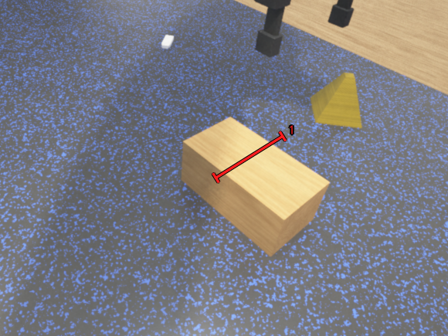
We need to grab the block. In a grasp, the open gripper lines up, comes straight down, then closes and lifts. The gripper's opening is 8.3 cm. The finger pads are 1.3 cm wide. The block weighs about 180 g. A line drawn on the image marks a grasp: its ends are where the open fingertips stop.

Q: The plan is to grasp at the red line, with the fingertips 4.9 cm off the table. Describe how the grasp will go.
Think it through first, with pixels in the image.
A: Open fingertips: (215, 177) and (282, 136)
Way in: clear.
Between the pads: nothing. They close 0.2 cm short of it.
Answer: The fingers miss it, and close on air.
